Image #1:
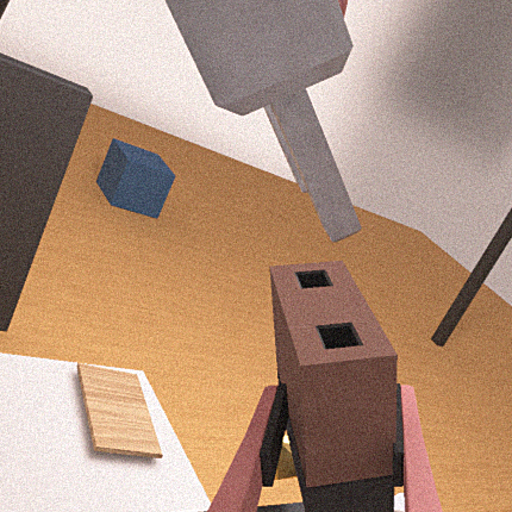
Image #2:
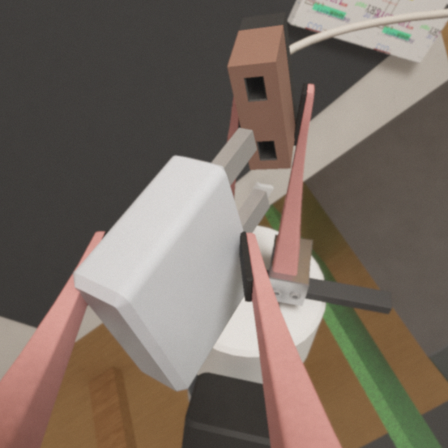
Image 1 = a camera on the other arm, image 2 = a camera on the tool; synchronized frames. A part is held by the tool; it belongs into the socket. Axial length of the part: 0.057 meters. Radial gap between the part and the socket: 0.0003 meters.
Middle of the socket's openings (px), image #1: (324, 304)
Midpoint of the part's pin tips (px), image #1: (326, 205)
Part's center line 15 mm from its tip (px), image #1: (281, 100)
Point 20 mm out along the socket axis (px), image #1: (320, 174)
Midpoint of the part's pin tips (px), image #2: (256, 168)
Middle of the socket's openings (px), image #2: (261, 121)
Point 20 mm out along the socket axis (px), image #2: (252, 168)
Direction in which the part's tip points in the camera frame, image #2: [0.52, -0.71, 0.48]
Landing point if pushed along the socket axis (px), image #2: (263, 131)
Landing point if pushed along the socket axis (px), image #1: (329, 313)

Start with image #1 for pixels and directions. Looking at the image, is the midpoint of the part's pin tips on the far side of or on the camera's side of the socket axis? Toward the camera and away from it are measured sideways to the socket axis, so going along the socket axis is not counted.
Camera's side

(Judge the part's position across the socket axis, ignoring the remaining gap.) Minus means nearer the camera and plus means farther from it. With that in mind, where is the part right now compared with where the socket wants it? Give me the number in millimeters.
-3.3 mm

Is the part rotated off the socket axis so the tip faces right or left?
Right

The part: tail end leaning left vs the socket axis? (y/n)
Yes

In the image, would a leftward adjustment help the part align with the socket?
Yes

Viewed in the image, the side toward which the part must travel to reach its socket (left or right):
Left

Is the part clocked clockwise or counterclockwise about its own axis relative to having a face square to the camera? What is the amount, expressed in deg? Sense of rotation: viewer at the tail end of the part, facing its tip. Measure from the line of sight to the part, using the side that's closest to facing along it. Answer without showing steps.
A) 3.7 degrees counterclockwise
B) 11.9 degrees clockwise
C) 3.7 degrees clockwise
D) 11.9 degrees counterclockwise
A

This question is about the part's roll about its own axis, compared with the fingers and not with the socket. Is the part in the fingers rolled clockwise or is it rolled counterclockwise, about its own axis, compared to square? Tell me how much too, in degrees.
17.4 degrees counterclockwise

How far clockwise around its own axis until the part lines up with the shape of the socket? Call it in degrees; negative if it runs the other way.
0.6

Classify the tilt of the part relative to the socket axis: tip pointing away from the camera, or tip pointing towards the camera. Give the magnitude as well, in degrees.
5.0 degrees away

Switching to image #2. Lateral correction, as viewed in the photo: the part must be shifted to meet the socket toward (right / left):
Left

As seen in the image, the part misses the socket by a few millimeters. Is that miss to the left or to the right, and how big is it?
To the right, 1.1 mm

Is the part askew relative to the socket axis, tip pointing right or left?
Right

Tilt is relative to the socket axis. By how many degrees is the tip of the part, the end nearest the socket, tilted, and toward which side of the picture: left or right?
19.5° to the right
